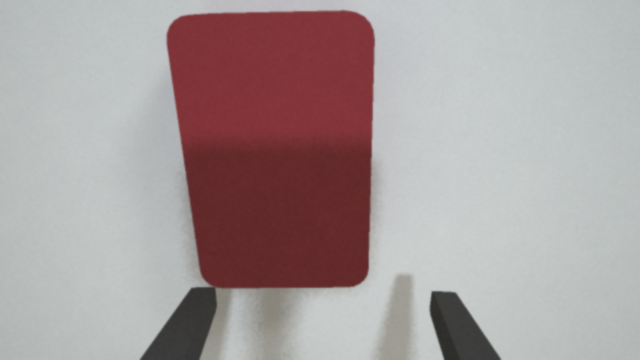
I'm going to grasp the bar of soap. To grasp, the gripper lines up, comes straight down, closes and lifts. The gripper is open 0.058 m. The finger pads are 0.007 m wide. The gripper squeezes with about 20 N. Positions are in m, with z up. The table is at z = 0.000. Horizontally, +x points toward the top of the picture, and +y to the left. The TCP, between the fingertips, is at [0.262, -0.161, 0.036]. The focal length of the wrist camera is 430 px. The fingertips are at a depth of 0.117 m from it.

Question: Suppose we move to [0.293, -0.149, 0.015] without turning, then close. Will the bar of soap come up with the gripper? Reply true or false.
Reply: true

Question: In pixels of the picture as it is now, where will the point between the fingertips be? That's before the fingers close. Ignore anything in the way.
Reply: [280, 161]
